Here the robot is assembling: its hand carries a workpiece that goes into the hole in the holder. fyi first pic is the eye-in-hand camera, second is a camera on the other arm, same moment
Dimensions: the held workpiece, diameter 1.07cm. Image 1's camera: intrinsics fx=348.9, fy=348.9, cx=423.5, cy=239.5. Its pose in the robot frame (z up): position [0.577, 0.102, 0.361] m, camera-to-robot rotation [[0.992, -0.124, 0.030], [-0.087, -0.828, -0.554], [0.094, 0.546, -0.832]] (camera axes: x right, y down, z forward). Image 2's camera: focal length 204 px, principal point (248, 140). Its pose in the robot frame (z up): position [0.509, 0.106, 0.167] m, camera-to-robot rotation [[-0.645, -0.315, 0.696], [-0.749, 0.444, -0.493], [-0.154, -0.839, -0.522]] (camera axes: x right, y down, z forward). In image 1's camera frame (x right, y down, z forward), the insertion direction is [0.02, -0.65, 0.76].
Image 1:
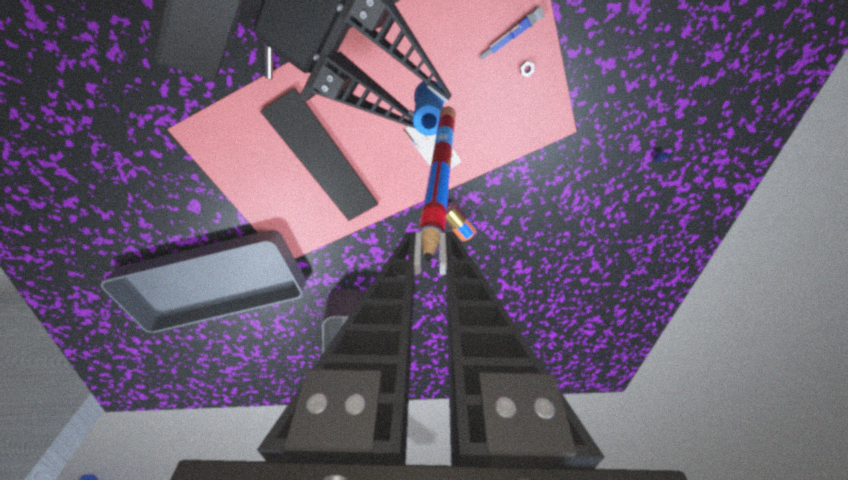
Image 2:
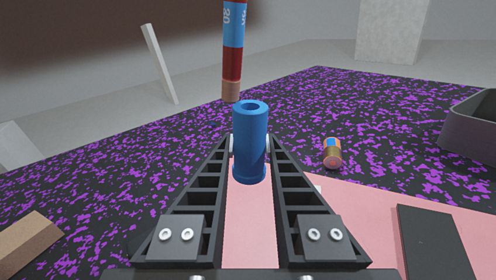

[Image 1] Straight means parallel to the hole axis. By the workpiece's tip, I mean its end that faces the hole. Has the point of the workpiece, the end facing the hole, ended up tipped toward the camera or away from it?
Toward the camera
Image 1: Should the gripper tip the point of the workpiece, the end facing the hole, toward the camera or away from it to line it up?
Away from it
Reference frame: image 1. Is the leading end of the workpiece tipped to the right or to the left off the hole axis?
Right
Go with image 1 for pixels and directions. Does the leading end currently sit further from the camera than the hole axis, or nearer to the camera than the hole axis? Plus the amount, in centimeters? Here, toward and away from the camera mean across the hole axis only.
0.50 cm nearer
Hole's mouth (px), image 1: (428, 121)
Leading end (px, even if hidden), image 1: (447, 113)
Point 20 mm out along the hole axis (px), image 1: (428, 133)
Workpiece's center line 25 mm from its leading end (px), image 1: (445, 130)
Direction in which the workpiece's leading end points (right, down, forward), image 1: [0.11, -0.68, 0.73]
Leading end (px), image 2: (230, 99)
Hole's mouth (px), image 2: (250, 106)
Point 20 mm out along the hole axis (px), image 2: (250, 71)
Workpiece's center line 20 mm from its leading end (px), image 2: (232, 66)
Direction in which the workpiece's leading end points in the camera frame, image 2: [-0.10, 0.81, 0.58]
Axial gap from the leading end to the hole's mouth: 0.12 cm
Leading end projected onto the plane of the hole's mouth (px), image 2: (230, 101)
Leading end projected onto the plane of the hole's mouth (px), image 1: (447, 112)
